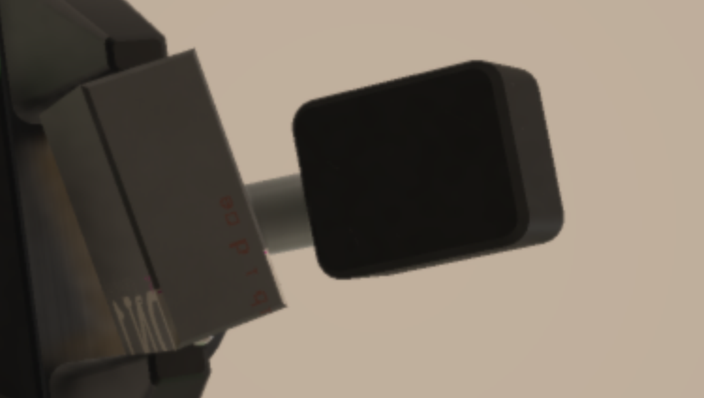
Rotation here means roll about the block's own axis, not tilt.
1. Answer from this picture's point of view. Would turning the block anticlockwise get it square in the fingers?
No

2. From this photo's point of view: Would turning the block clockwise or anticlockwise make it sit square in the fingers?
Clockwise

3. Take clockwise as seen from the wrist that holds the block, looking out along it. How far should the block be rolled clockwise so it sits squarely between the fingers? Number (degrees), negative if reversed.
-13
